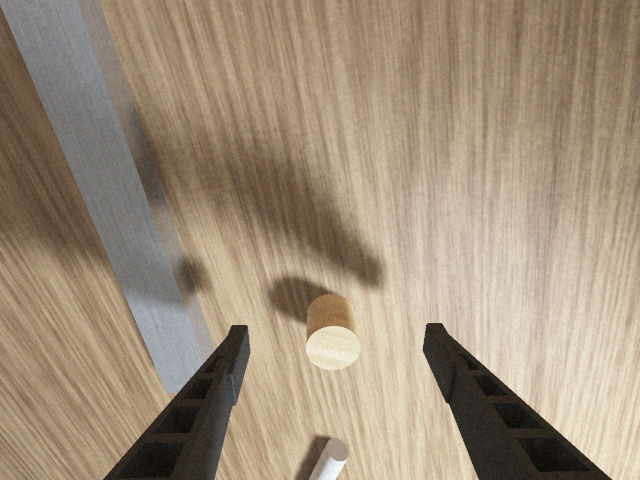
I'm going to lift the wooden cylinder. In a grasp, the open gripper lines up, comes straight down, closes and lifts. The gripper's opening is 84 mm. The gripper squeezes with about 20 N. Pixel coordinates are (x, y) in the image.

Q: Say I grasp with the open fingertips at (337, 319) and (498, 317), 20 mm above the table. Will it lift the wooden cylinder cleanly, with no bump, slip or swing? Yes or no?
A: No
